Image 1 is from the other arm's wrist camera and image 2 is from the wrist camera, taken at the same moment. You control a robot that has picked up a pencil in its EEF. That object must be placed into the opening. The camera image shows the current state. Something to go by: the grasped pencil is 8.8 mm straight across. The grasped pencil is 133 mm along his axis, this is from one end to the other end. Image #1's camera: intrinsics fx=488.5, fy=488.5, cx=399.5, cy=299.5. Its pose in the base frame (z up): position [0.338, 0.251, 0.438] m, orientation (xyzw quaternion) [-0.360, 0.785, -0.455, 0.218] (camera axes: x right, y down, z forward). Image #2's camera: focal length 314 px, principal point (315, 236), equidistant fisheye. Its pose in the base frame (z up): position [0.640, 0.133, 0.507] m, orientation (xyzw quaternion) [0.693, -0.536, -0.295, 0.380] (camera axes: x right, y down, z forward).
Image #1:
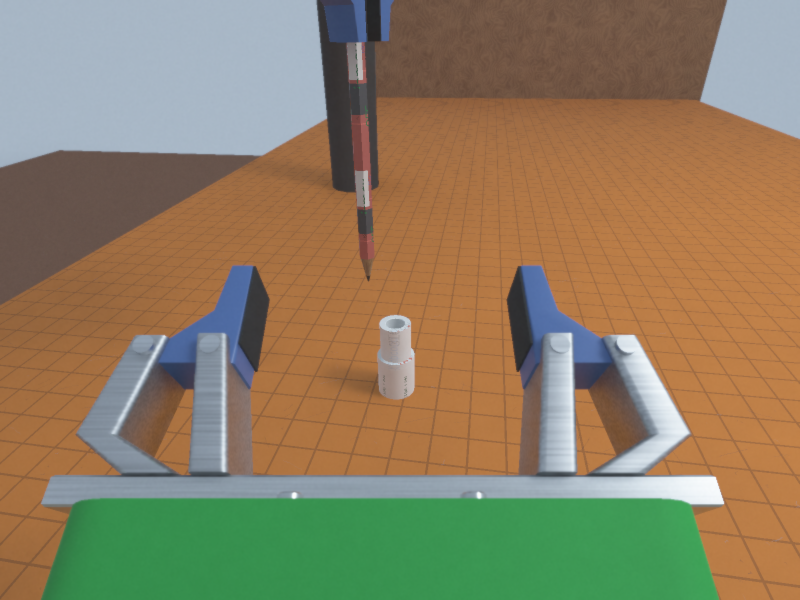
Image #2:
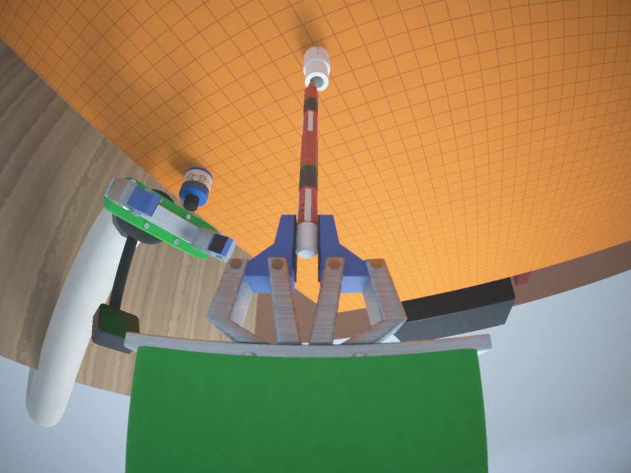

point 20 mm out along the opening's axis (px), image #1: (394, 292)
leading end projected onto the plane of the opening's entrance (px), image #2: (312, 64)
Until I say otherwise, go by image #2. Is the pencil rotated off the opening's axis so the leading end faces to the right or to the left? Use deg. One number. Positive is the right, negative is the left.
+0.3
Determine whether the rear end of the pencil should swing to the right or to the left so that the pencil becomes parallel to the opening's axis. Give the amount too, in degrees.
right, 0.3 deg
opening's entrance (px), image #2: (316, 82)
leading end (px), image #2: (311, 79)
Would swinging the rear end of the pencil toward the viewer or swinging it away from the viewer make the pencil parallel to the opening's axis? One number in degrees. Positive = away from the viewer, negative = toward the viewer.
0.0
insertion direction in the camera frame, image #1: [0.01, 0.87, 0.49]
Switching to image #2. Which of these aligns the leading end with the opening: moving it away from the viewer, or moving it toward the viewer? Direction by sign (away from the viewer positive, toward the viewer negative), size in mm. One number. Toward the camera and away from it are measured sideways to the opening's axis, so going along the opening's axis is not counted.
+15.4
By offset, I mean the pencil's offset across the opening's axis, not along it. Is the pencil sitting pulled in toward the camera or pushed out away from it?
Pulled in toward the camera, 15.4 mm.
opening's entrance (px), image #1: (395, 323)
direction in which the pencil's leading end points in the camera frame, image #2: [0.01, -0.84, 0.54]
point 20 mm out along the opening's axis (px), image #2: (316, 95)
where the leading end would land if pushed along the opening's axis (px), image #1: (370, 317)
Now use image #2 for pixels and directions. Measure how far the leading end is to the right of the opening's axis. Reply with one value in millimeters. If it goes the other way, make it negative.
-3.5
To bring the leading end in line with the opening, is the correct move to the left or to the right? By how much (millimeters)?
right, 3.5 mm
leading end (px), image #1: (368, 280)
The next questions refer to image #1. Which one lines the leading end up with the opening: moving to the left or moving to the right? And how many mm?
right, 14.2 mm
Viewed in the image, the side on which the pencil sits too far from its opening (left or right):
Left
